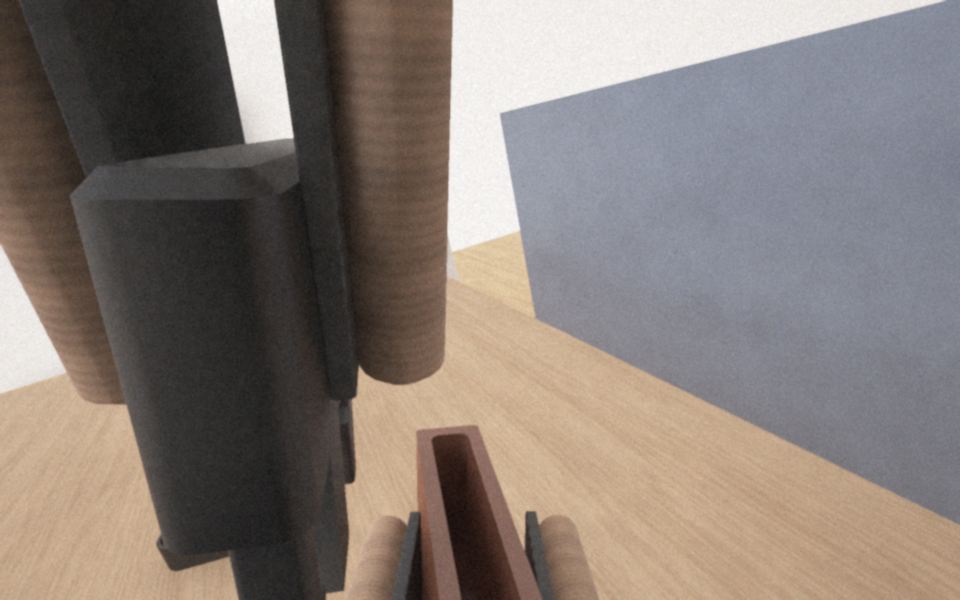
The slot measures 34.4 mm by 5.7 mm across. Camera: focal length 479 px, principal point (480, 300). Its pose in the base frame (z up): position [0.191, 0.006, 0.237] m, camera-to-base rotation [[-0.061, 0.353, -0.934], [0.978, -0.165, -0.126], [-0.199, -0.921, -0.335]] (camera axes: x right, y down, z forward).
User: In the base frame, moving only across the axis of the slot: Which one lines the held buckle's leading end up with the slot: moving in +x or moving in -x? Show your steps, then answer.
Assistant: Move right ≈ 15.5 mm, along [-0.23, 0.95, -0.23]
Move away from the camera ≈ 8.2 mm, along [-0.97, -0.24, -0.02]
x: 15.5 × -0.23 + 8.2 × -0.97 = -11.5 mm
Final answer: -x
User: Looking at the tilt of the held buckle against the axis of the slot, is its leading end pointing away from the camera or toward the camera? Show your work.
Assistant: If it were straight, the held buckle would be seen about 46° from end-on
It's seen about 43° from end-on
Its tail end leans 46 - 43 = 3° toward the camera, so its leading end points away from the camera
Final answer: away
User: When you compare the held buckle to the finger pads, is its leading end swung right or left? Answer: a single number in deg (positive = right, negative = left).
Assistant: 0
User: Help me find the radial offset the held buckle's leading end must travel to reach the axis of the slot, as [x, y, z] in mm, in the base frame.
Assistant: [-11.5, 12.7, -3.7]
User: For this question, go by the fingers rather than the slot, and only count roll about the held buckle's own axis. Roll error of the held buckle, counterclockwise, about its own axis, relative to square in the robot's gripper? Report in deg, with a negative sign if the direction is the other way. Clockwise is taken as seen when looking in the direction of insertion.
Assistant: 0
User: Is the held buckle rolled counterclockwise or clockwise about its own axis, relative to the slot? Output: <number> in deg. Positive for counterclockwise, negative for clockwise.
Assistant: -1
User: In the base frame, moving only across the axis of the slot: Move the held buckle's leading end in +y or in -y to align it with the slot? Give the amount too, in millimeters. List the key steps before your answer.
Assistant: Move right ≈ 15.5 mm, along [-0.23, 0.95, -0.23]
Move away from the camera ≈ 8.2 mm, along [-0.97, -0.24, -0.02]
y: 15.5 × 0.95 + 8.2 × -0.24 = 12.8 mm
Final answer: +y, 12.8 mm
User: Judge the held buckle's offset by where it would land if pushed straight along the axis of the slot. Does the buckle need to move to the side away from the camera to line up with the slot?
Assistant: Yes
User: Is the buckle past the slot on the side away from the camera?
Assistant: No
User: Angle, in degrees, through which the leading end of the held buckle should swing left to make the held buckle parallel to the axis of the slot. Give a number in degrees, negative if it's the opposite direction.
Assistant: 1
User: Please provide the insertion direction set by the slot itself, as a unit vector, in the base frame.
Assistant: [0.07, -0.22, -0.97]
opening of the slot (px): (468, 512)
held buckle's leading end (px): (325, 567)
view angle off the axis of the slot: 49°
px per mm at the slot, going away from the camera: 6.0
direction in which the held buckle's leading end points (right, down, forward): [-0.02, 0.94, 0.34]
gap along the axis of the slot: 2.3 mm
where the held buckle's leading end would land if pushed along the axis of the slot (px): (326, 585)
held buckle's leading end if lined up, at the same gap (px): (469, 496)
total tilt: 3°
